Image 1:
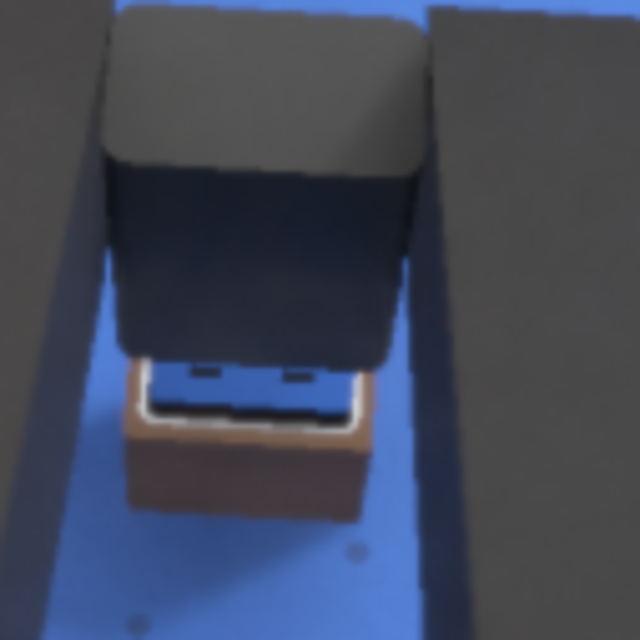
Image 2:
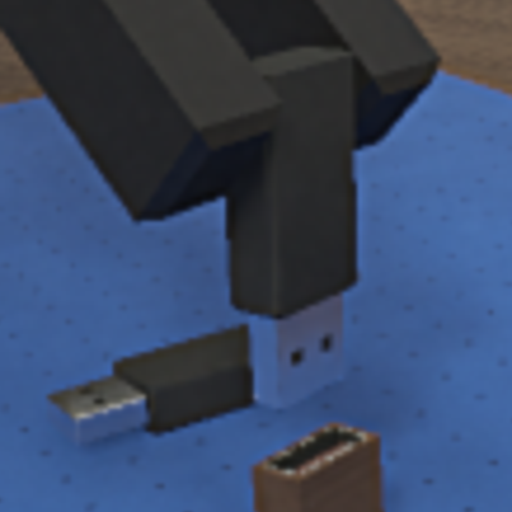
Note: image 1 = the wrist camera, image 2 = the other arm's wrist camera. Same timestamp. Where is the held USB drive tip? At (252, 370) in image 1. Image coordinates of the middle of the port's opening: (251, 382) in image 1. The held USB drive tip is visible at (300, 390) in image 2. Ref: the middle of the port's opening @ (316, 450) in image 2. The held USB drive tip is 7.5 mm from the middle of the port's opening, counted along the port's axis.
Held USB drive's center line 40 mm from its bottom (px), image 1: (266, 90)
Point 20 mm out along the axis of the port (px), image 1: (256, 264)
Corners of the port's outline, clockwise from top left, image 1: (151, 335), (356, 347), (352, 429), (144, 417)
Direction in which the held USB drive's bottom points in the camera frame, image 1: [-0.02, 0.49, 0.87]
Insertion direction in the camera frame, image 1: [-0.02, 0.49, 0.87]
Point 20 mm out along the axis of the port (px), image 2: (307, 295)
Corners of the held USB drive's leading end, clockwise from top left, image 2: (254, 404), (319, 370), (346, 378), (281, 411)
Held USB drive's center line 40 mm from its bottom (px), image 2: (287, 62)
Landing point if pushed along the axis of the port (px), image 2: (304, 447)
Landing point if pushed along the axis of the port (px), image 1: (250, 410)

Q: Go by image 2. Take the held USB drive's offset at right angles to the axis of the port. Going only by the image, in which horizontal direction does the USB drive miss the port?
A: Leftward

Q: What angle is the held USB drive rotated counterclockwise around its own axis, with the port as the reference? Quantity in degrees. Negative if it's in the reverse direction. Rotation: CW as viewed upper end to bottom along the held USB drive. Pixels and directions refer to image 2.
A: 0

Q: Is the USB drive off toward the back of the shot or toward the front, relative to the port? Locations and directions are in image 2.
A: Toward the back
